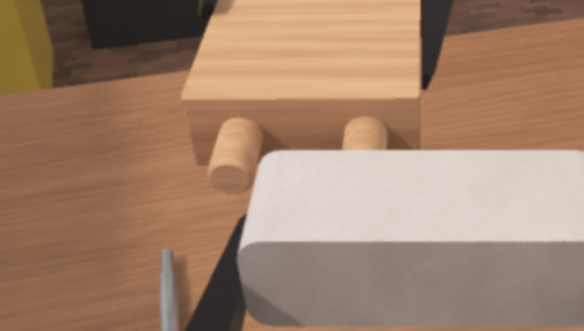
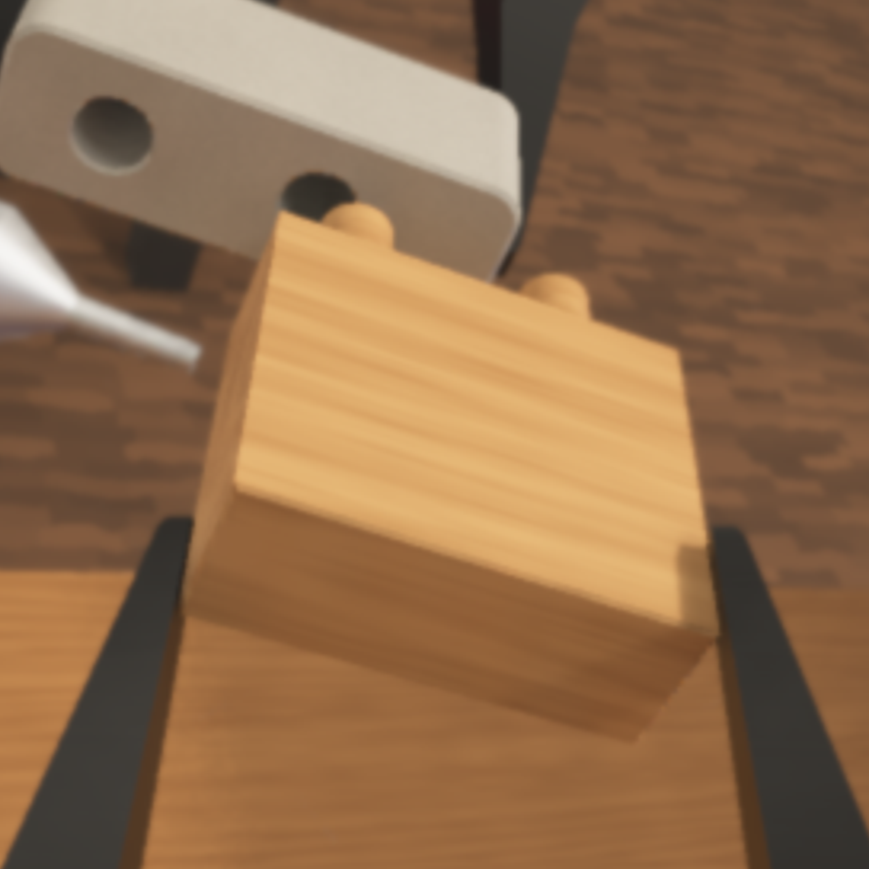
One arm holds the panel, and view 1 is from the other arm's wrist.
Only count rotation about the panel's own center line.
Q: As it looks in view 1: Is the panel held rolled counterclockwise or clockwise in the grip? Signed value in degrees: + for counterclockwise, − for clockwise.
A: 22

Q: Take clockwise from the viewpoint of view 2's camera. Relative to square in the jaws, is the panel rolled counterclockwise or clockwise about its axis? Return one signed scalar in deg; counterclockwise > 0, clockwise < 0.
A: -22

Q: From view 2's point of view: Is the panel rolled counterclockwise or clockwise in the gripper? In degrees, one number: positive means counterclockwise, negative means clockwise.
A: -22

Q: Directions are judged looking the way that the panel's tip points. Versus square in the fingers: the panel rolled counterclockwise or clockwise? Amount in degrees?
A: Clockwise, 22 degrees
